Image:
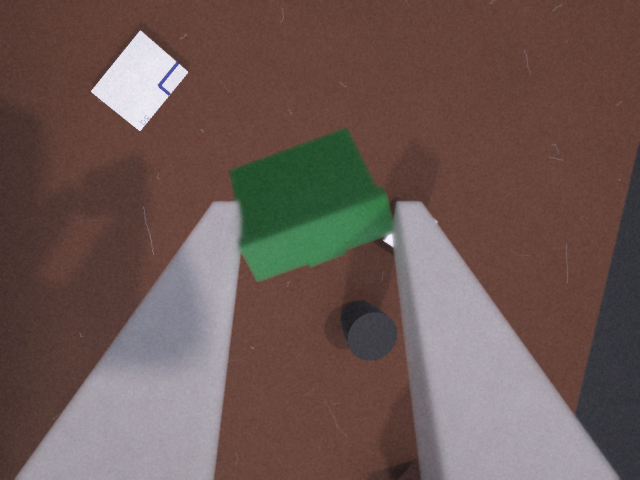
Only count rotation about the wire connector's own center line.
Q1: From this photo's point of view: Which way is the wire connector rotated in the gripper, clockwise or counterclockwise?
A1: Counterclockwise

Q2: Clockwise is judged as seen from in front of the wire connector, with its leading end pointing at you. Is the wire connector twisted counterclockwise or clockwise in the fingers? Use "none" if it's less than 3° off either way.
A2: Clockwise

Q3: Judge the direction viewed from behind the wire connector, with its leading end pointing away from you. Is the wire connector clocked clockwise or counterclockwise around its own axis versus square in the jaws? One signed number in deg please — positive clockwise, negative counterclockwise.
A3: -15
